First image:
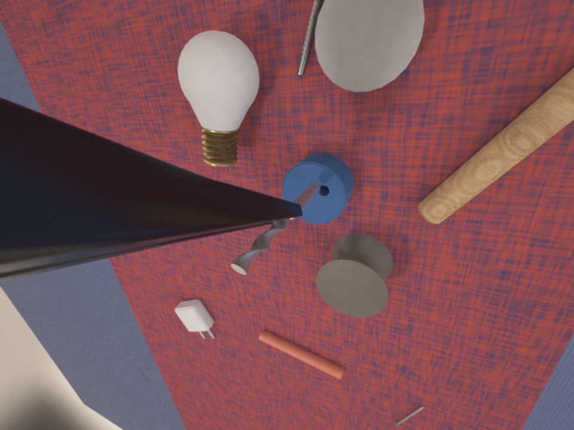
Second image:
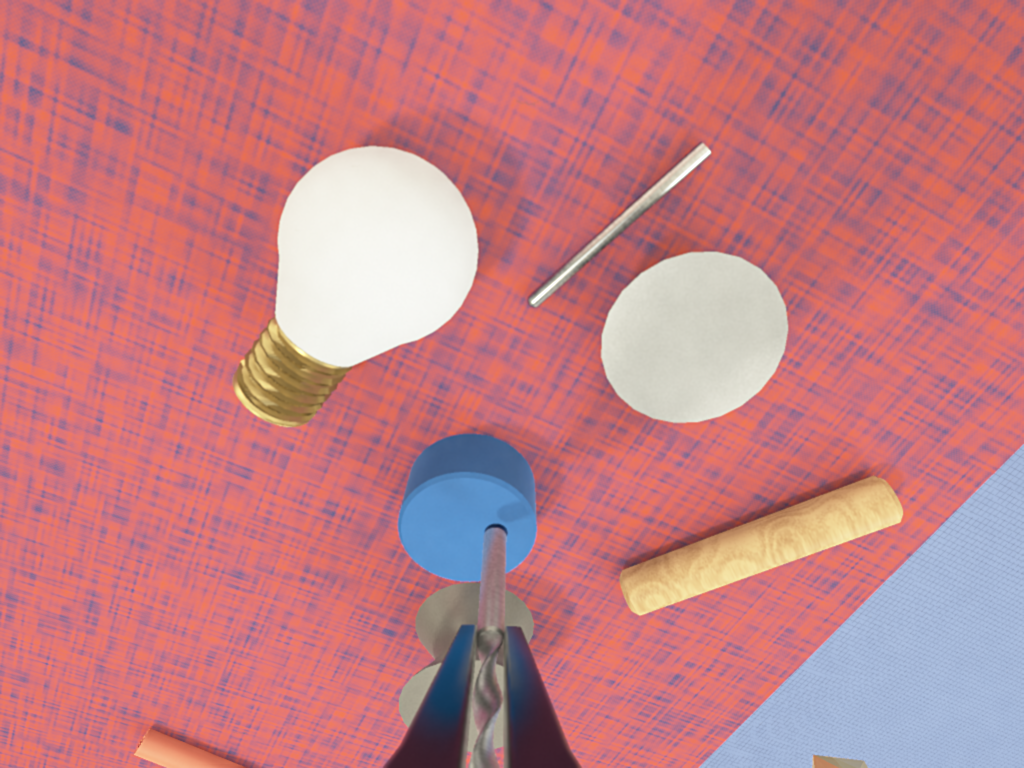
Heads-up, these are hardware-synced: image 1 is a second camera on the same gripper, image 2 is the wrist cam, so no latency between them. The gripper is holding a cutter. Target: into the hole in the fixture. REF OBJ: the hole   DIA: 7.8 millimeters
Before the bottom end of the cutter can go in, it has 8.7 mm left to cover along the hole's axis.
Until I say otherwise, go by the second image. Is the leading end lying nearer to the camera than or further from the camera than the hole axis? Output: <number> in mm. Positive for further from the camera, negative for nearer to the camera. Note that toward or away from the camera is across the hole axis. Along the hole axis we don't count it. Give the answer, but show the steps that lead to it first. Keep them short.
The second image: leading end at (495, 535), hole at (496, 532)
The first image: leading end at (315, 187), hole at (323, 190)
Let g be the gap along the axis, d the offset away from the second image's camera, and s the offset to the right in the second image
s ≈ -0.3 mm
In the second image it looks 0.8 mm out along the axis: 0.65 g + 0.76 d = 0.8
In the first image it looks -5.7 mm across the axis (right is positive): 0.88 d + 0.48 s = -5.7
Solving: g = 8.6 mm, d = -6.3 mm
=> -6.3
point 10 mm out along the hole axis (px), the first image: (318, 196)
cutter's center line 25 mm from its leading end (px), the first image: (300, 203)
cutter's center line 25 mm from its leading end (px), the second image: (492, 595)
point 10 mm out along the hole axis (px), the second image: (495, 553)
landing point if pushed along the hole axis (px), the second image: (495, 517)
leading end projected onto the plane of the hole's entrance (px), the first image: (319, 182)
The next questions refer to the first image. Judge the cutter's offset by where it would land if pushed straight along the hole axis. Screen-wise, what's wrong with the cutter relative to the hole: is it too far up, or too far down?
It's too far up on the screen.
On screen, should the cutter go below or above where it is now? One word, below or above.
below
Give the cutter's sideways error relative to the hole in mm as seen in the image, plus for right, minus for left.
-3.3 mm
